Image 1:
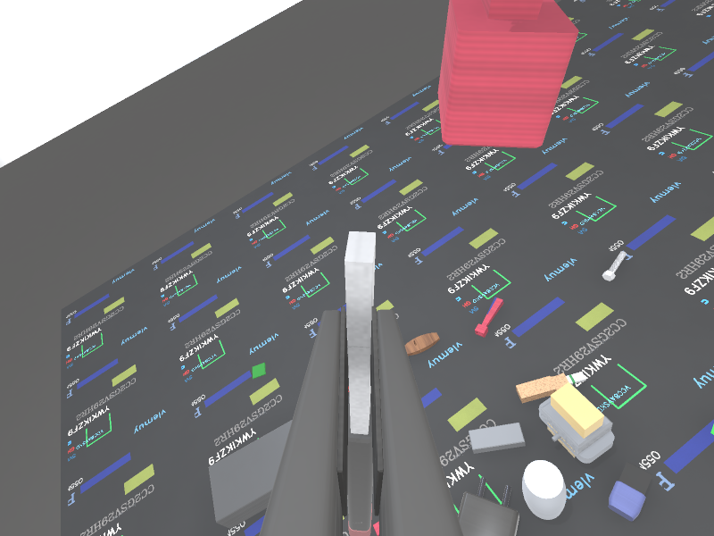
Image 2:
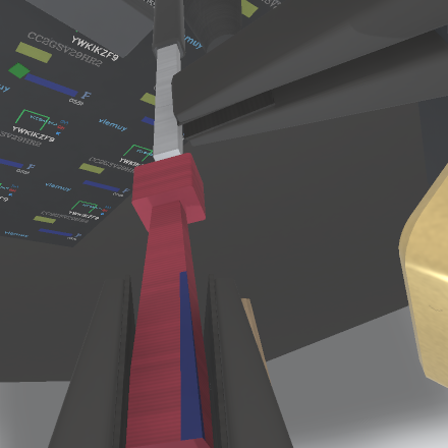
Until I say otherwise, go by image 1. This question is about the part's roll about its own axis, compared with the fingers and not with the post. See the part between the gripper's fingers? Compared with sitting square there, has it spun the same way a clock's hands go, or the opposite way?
It has spun the opposite way to a clock's hands, by 19°.
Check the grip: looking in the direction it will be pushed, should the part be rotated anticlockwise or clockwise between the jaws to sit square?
It should be rotated clockwise between the jaws.
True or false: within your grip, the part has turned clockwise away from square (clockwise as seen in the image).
False
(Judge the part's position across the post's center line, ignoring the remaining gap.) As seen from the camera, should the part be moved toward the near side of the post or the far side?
far
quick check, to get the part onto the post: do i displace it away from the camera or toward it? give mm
away from the camera, 3.6 mm
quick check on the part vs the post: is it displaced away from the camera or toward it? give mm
toward the camera, 3.6 mm
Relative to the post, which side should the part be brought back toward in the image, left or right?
Left
